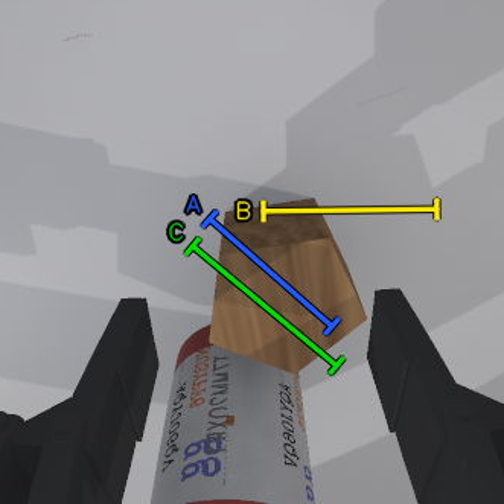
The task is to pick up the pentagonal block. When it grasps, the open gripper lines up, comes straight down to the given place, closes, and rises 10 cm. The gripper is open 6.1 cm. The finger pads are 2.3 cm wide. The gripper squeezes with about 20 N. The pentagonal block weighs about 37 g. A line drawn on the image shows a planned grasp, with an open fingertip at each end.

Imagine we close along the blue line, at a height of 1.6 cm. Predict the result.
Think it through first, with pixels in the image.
Open fingertips: (209, 218) and (332, 326)
Way in: clear.
The fingers overlap it by 1.9 cm from their tips.
Width at the pads: 4.9 cm
Once gripped, the pads press on it head-on.
Weight: about 37 g
Center of mass: (281, 282), 0.2 cm horizontally from the middle of where it's gripped
The pads can hold that.
Answer: It's held firmly, and lifts cleanly.
